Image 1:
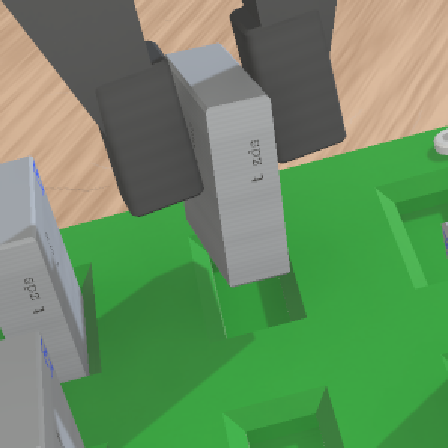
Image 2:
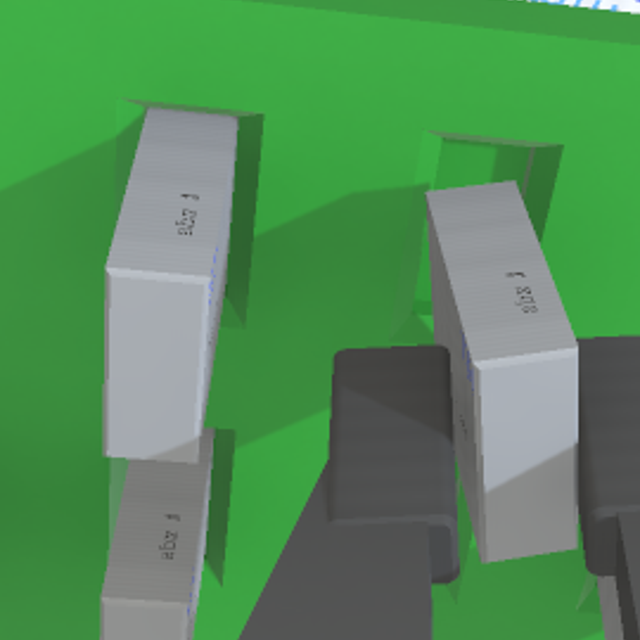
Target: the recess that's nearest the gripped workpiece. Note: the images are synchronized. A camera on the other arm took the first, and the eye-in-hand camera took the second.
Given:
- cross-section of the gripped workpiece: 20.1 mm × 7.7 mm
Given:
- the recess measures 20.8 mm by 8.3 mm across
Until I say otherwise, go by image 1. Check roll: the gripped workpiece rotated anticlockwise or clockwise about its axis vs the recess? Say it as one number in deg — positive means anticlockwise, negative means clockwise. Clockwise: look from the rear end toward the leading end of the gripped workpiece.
10
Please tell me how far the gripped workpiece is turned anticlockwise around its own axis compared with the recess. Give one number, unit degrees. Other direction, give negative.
10
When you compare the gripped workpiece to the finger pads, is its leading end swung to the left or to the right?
left
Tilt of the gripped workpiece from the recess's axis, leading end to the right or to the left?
left
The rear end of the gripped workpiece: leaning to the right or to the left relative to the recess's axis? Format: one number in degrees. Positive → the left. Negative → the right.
-7
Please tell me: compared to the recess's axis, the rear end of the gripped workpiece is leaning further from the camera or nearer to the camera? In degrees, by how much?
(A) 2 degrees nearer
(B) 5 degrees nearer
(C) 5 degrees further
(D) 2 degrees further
C
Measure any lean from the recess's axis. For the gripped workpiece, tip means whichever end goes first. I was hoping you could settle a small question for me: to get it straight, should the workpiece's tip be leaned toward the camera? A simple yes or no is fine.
No
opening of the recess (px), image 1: (244, 275)
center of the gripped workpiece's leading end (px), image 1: (236, 247)
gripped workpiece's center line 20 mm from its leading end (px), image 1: (217, 99)
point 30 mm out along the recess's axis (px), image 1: (187, 68)
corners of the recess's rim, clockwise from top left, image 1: (204, 240), (264, 224), (288, 312), (223, 329)
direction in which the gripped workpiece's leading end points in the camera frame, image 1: [0.11, 0.85, 0.52]
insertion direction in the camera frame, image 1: [0.22, 0.77, 0.60]
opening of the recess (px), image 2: (471, 247)
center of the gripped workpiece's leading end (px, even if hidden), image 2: (473, 279)
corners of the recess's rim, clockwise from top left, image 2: (443, 150), (537, 160), (498, 335), (411, 328)
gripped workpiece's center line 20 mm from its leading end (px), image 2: (519, 433)
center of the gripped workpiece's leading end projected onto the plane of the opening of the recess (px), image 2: (471, 247)
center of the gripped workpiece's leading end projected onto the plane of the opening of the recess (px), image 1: (244, 275)
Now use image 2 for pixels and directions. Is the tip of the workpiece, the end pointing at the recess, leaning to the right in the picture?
No
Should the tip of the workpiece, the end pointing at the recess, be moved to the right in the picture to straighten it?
Yes
